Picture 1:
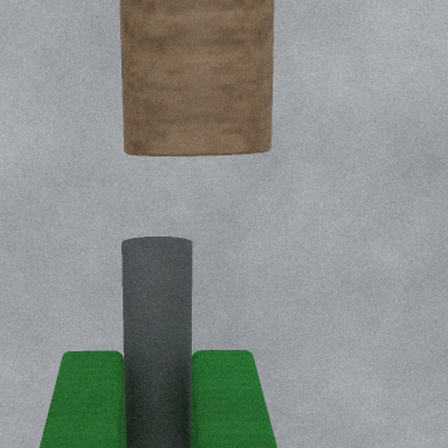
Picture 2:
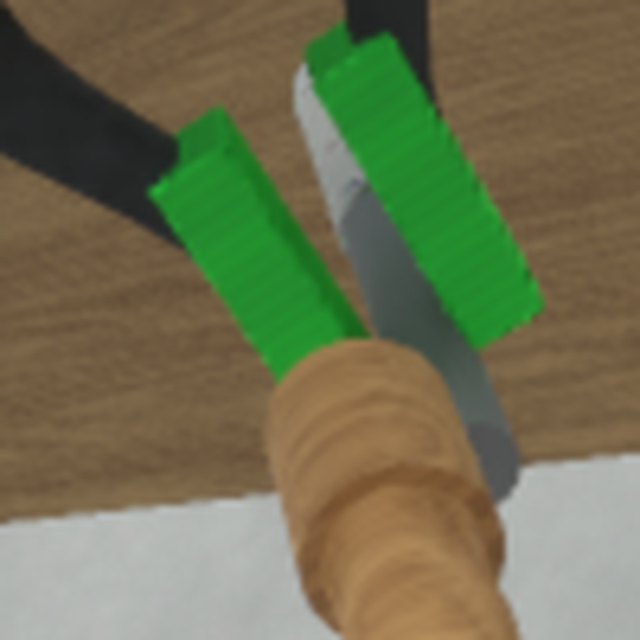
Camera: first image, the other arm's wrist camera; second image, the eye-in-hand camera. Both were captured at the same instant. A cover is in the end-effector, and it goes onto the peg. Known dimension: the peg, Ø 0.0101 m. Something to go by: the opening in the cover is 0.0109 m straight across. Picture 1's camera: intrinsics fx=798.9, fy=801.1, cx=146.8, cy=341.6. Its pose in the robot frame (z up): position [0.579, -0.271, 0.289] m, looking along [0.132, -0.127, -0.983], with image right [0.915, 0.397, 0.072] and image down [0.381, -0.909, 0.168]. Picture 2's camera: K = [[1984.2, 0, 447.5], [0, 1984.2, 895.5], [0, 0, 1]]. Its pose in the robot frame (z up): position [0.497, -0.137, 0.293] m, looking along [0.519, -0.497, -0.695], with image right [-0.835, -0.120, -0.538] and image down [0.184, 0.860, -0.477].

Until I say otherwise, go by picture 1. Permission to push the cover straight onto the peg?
Not yet. Move the cover 5.2 mm left and 17.2 mm farther from the camera. Then slide it straight on.
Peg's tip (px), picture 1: [157, 242]
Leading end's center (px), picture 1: [197, 152]
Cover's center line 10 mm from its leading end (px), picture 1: [196, 61]
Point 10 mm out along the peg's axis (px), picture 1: [156, 170]
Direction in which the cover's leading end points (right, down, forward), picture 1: [0.02, 0.96, 0.28]
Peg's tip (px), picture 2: [472, 469]
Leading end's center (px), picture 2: [359, 426]
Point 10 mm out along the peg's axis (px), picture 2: [490, 519]
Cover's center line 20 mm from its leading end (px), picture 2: [396, 540]
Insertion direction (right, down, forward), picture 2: [-0.17, -0.64, 0.75]
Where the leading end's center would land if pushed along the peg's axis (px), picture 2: [340, 360]
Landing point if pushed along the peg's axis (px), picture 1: [196, 267]
